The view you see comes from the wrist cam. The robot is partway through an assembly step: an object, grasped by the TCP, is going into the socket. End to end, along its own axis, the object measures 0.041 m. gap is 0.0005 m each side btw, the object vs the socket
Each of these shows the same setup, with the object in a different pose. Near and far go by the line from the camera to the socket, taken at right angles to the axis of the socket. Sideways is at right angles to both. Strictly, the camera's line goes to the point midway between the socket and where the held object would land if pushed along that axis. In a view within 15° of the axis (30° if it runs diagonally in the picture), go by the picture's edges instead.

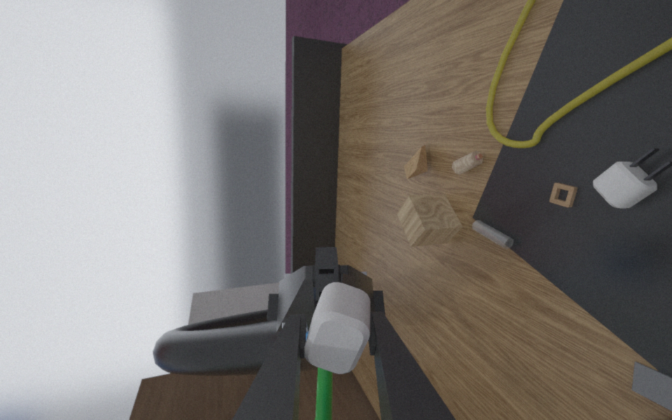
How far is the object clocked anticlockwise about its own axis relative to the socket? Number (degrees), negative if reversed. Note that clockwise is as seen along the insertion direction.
-19.2
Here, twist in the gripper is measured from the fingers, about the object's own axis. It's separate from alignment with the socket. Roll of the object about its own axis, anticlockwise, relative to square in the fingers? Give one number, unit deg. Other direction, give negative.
-18.9
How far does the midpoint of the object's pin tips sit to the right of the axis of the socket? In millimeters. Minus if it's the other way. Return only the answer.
8.7
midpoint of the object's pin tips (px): (344, 286)

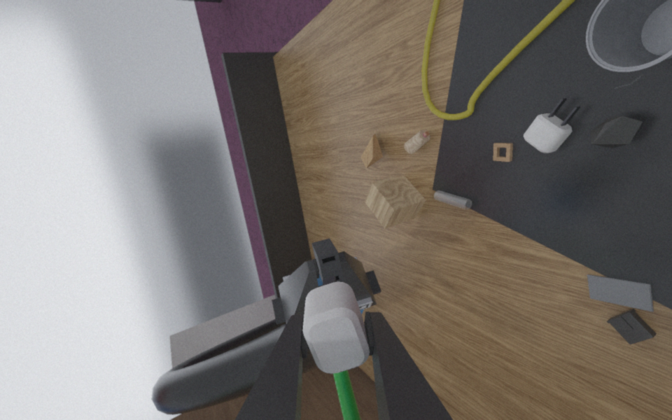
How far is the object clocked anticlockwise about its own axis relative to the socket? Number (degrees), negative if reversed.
7.4
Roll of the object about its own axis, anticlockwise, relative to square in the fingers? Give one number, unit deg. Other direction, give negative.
18.1
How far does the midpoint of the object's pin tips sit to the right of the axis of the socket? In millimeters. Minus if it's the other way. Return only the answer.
-3.4
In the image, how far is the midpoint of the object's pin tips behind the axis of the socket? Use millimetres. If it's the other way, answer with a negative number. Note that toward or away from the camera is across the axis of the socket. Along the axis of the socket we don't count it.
-1.8
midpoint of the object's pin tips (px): (333, 289)

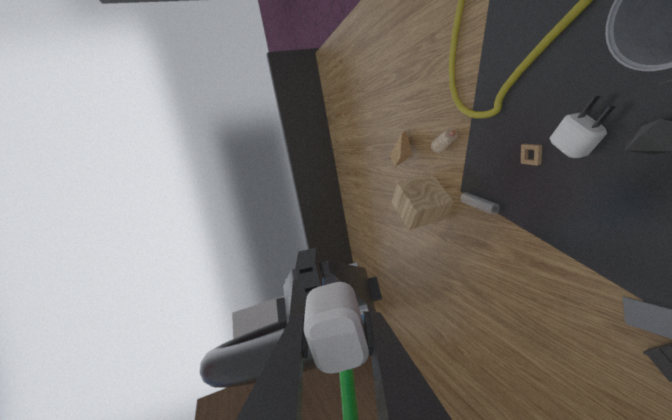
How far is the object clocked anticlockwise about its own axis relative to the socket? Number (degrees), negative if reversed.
2.8
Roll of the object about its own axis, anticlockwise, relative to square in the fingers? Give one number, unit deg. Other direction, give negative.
15.0
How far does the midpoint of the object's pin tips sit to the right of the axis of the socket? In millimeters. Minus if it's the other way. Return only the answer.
13.2
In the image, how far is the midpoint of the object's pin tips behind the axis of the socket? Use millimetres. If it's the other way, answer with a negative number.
-10.1
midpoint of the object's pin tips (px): (333, 289)

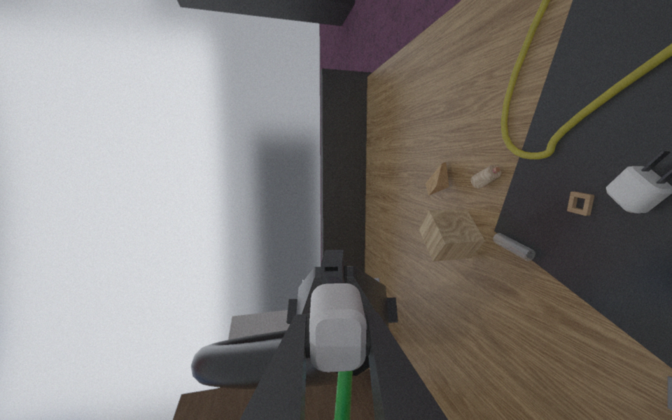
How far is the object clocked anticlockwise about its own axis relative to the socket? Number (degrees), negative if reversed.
-2.3
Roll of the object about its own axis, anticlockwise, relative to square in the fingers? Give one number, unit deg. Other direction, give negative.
0.0
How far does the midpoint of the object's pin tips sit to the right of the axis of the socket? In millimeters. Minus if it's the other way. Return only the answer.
2.1
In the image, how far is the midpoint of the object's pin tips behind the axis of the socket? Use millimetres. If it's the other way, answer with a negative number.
-4.2
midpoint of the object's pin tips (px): (334, 289)

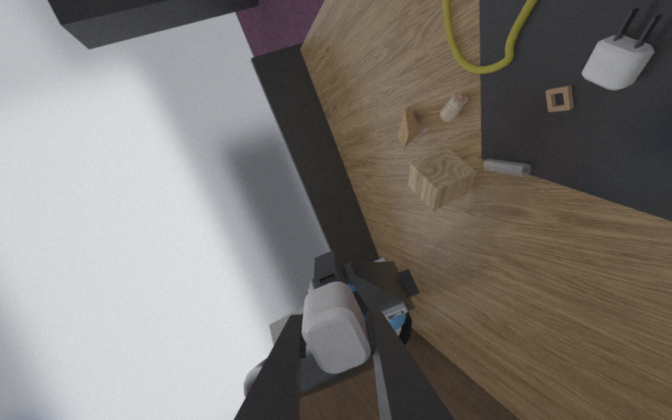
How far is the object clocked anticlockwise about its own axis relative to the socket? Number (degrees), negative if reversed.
0.0
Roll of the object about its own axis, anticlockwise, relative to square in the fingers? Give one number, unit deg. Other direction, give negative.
23.2
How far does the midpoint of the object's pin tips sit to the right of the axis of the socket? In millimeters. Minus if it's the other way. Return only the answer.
0.4
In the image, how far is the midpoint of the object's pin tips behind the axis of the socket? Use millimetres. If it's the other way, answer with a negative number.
-0.1
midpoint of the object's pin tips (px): (333, 289)

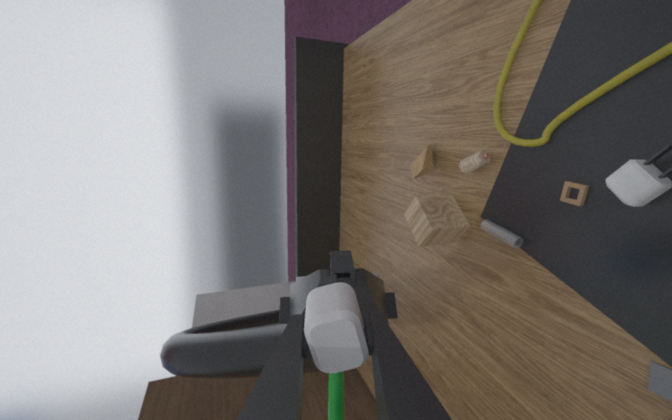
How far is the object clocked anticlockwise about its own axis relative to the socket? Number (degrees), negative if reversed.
13.3
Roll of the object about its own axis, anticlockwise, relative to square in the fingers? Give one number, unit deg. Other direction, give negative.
14.2
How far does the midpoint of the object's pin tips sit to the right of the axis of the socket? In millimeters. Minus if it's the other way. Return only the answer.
-4.9
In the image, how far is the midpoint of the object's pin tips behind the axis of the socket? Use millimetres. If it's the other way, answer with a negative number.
-1.2
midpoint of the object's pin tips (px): (333, 287)

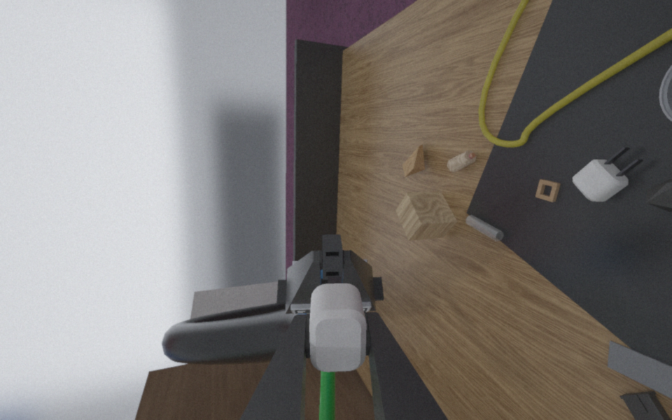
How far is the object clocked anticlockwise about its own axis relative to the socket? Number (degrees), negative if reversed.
0.0
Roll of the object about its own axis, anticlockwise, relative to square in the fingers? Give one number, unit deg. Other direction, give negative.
0.0
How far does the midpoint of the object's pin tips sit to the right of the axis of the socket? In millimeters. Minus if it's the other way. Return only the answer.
0.0
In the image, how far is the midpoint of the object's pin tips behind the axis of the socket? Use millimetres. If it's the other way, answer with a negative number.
0.0
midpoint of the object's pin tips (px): (334, 289)
